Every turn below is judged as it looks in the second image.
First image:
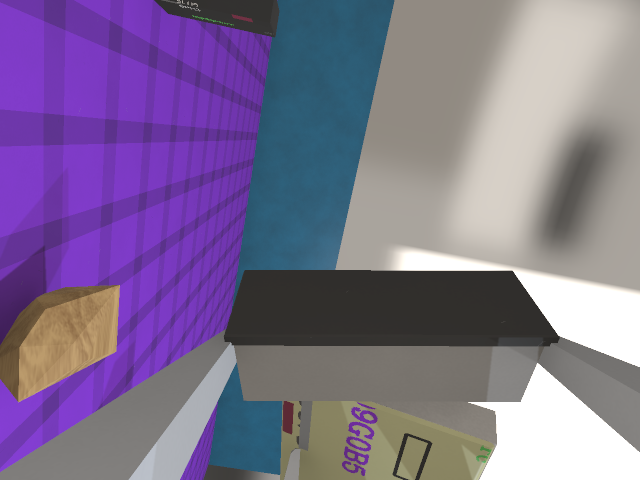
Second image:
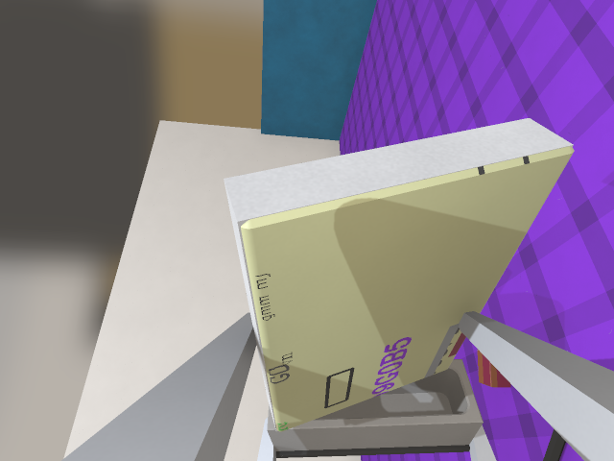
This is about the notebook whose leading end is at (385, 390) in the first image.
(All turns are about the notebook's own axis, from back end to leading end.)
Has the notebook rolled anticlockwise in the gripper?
yes
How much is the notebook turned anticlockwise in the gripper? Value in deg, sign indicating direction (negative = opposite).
19
